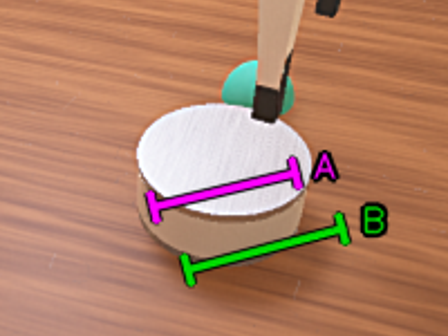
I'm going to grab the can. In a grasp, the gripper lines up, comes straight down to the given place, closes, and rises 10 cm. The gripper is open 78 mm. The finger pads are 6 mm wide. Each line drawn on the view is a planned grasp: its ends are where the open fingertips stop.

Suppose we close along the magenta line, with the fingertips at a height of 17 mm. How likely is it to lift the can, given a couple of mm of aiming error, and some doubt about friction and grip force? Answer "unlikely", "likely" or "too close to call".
unlikely
